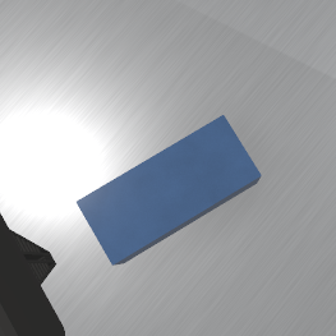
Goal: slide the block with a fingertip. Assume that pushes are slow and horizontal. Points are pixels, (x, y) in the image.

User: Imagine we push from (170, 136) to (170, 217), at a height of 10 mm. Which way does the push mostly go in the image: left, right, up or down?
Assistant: down

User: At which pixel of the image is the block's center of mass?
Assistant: (171, 192)

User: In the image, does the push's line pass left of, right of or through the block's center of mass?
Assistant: Through it

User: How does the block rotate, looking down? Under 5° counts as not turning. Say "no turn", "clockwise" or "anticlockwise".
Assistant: no turn
